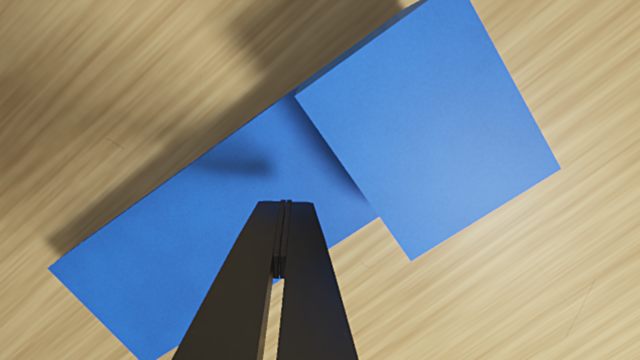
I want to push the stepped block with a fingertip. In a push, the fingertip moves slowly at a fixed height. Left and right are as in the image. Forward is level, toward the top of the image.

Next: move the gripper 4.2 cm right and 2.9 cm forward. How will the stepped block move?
It slides along with almost no turn.

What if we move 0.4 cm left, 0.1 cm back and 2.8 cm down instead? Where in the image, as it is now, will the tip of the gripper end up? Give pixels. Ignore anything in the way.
(278, 186)

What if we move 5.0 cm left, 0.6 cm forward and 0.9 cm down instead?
(132, 182)

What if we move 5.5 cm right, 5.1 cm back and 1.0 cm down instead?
(440, 328)

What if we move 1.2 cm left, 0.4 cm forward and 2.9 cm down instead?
(259, 172)
